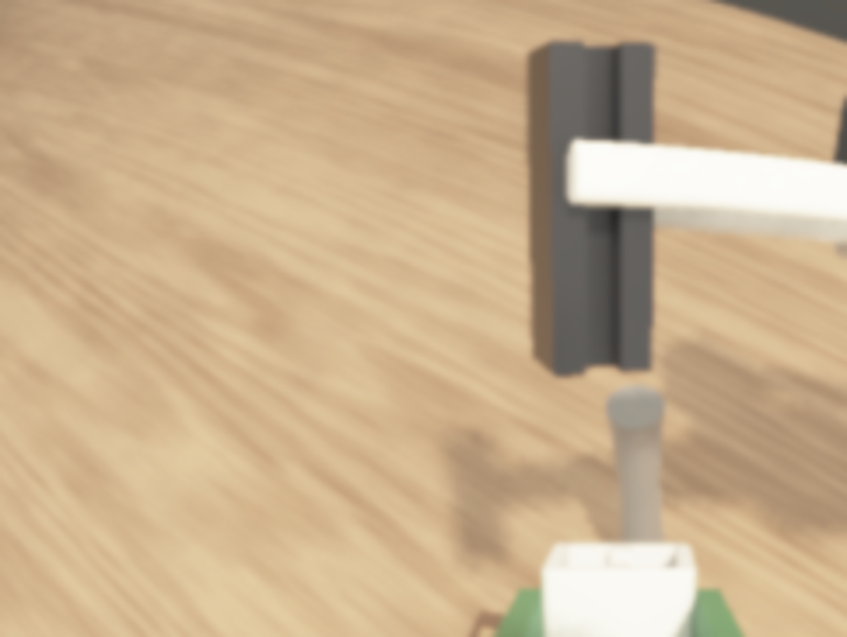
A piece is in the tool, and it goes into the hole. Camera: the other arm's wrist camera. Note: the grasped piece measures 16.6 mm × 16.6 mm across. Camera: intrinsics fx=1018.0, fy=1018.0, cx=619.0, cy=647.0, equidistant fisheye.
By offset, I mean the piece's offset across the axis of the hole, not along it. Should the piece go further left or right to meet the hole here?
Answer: right
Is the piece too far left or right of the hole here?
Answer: left
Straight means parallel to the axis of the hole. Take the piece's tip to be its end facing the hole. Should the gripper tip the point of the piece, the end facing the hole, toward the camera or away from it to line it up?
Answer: Toward the camera
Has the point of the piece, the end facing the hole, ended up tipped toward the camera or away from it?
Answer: Away from it
